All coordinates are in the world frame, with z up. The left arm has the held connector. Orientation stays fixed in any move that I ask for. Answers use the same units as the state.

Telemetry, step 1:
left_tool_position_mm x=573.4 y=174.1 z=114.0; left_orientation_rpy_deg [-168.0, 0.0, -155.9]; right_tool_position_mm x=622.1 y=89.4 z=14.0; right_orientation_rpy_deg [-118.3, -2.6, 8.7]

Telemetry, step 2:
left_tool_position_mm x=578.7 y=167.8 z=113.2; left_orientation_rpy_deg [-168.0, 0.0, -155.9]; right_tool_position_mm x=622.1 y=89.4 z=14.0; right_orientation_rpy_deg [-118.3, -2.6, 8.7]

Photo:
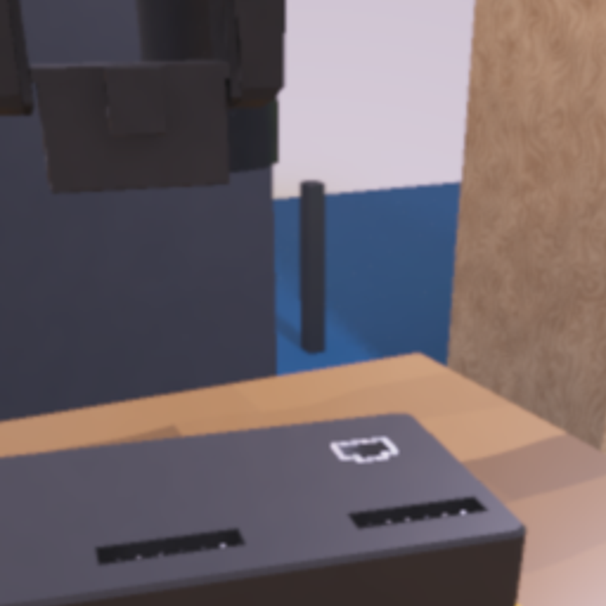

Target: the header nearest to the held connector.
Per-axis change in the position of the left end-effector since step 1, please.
x=5.3 y=-6.3 z=-0.8
